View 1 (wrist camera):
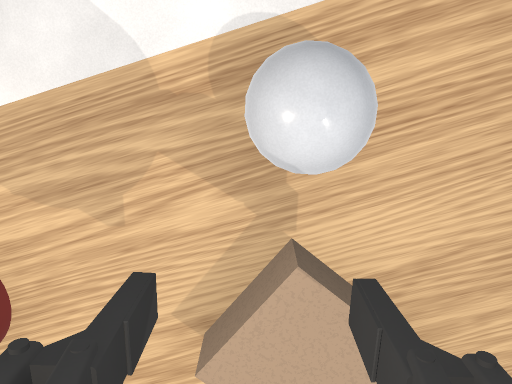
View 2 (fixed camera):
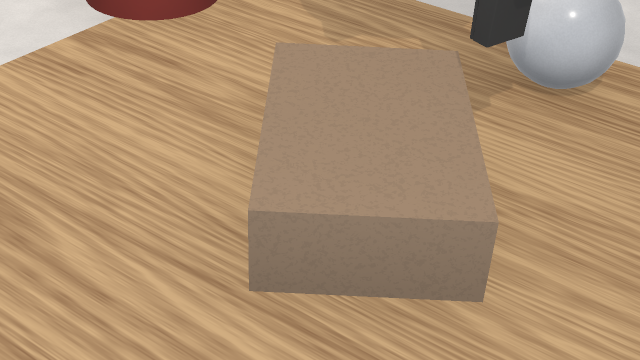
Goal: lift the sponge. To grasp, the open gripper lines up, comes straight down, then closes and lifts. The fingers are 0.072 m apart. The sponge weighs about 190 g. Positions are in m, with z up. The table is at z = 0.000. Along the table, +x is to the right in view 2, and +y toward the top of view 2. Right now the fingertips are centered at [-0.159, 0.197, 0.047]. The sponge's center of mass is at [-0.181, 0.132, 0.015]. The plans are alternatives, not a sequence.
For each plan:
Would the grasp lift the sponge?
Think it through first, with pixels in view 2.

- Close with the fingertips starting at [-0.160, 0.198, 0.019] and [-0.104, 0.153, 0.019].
Open fingertips: [411, 61] and [575, 122]
Their height above the table: 0.019 m
Way in: clear.
The fingers overlap it by 0.011 m from their tips.
They meet a corner or a slope.
That's too steep for friction to hold.
Answer: No

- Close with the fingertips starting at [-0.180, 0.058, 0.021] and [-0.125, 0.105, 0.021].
Open fingertips: [384, 289] and [549, 194]
Their height above the table: 0.021 m
Way in: clear.
The fingers overlap it by 0.010 m from their tips.
They meet a corner or a slope.
That's too steep for friction to hold.
Answer: No
